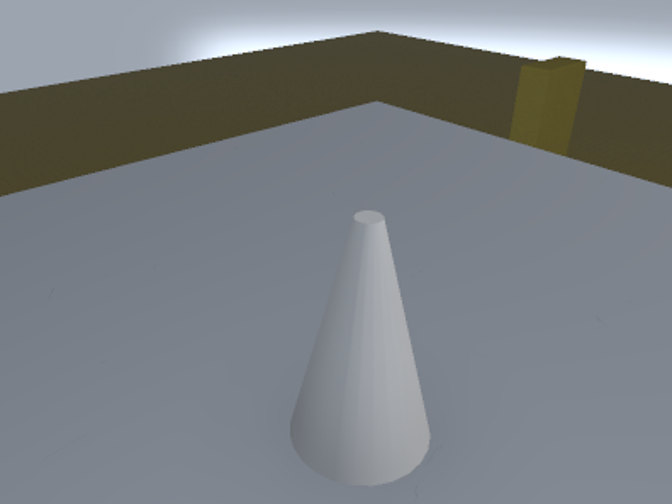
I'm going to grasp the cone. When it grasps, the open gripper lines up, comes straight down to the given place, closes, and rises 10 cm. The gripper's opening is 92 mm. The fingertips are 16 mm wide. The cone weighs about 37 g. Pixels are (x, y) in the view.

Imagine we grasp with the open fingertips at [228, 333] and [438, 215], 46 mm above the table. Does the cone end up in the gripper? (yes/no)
no
